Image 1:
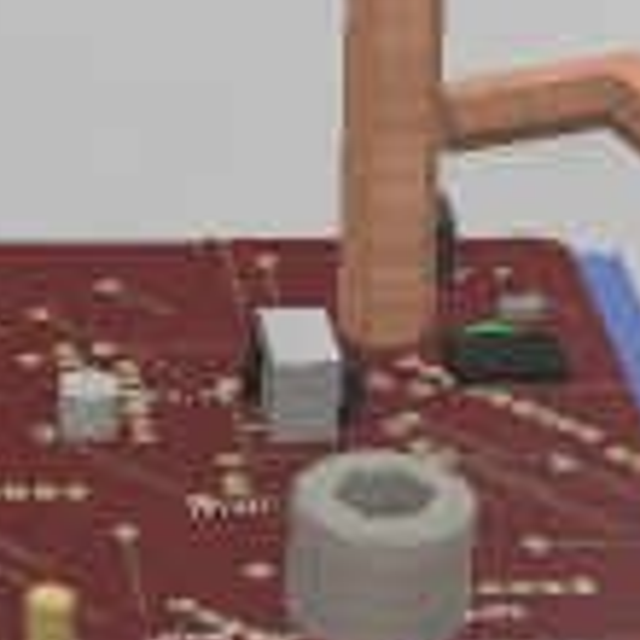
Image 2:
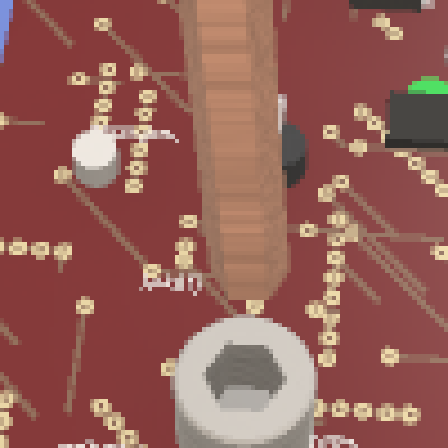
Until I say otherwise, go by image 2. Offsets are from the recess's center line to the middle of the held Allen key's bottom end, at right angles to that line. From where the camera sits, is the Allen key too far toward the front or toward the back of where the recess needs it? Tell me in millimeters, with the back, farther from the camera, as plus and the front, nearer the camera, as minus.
+5.0 mm

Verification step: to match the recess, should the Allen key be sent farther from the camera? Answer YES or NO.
NO

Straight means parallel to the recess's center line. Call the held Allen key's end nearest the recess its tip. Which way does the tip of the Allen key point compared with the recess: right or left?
Right
